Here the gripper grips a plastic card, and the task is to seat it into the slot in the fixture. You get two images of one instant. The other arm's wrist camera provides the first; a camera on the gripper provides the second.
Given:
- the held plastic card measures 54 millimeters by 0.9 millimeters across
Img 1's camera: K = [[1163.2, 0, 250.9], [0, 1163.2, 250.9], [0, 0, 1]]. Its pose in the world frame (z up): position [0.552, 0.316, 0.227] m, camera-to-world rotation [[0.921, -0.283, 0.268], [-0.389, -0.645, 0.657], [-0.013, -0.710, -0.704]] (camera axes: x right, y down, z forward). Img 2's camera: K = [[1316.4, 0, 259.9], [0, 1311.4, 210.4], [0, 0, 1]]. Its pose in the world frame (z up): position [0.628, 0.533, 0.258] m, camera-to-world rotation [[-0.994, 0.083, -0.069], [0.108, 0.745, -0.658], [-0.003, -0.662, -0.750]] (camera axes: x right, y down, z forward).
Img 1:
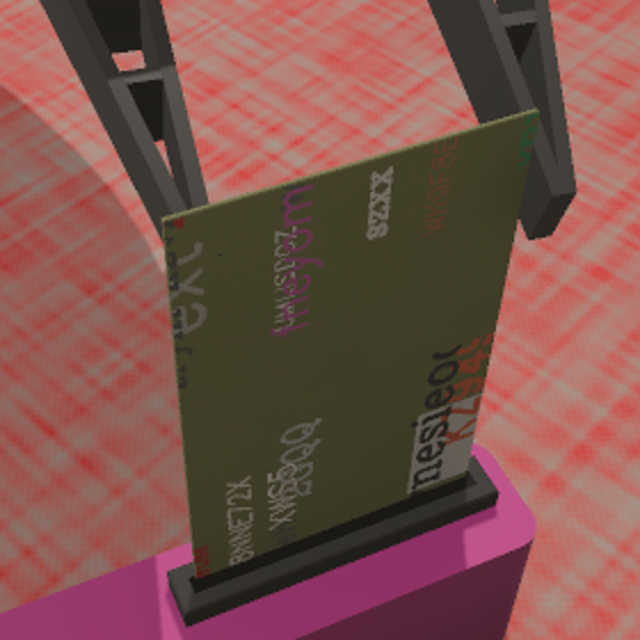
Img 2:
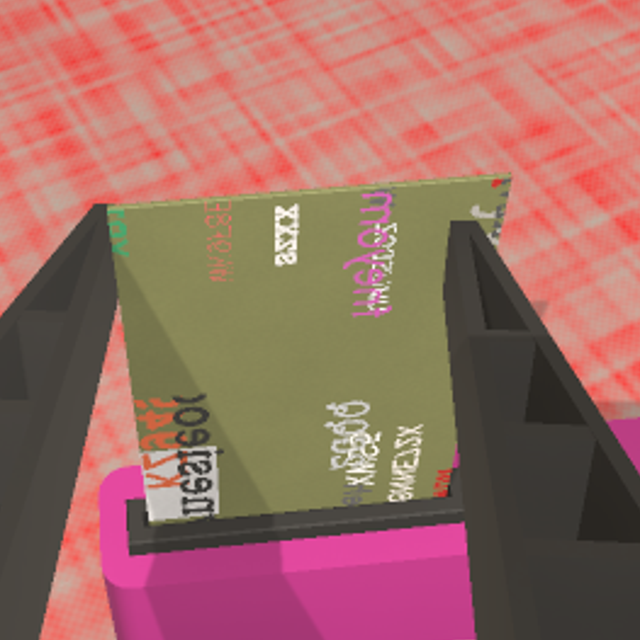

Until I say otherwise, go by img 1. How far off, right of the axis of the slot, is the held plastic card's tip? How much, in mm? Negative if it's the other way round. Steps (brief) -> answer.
Tip at [334, 524], slot at [337, 529]
Gap along the axis ≈ 0.2 mm
Pushed straight in, it lands at [334, 524]
Its miss has a component of 3.0 px left
Scale that way ≈ 5.55 px/mm
Offset = 3.0 / 5.55 = 0.5 mm
=> -0.5
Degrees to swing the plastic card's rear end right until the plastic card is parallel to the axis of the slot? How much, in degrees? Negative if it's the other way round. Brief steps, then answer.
Tip at [334, 524]
50 mm back along its center line: [346, 343]
If it were straight, that would be at [347, 343]
The difference has a component of 0.1 px left
At about 6.66 px/mm, that's 0.1 / 6.66 = 0.0 mm
Its rear end leans asin(0.0 / 50) = 0° that way
=> 0
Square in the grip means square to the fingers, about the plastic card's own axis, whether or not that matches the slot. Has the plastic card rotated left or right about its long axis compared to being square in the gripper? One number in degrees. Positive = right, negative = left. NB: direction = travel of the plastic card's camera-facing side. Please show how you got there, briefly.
Across its tip, its midline runs from [202, 574] to [458, 477]
Square in the fingers, that would run from [196, 554] to [468, 495]
So it's rolled about 9° right
=> +9
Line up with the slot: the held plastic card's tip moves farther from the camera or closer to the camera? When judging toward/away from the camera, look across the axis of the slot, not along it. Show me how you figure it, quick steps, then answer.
Img 1: tip at [334, 524], slot at [337, 529]
Img 2: tip at [298, 509], slot at [297, 504]
Let g be the gap along the axis, d the offset away from img 1's camera, and s the offset to the right in img 1
s ≈ -0.5 mm
In img 1 it looks 0.9 mm out along the axis: 0.53 g + 0.85 d = 0.9
In img 2 it looks -0.9 mm out along the axis: 0.48 g - 0.82 d + 0.3 s = -0.9
Solving: g = 0.1 mm, d = 1.0 mm
=> closer
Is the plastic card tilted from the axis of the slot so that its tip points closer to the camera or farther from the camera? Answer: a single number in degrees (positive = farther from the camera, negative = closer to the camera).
0
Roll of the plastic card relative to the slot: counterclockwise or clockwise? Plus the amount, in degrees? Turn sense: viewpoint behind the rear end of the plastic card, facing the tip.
0°
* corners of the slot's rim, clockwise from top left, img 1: [188, 578], [468, 470], [477, 484], [194, 593]
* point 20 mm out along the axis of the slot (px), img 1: [341, 465]
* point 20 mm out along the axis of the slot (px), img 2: [300, 446]
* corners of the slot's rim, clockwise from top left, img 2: [142, 511], [448, 481], [452, 496], [143, 527]
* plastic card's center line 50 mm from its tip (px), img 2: [305, 348]
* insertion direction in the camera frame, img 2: [0.00, 0.66, 0.75]
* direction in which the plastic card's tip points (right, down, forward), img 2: [0.00, 0.66, 0.75]
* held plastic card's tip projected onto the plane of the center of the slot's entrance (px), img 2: [298, 509]
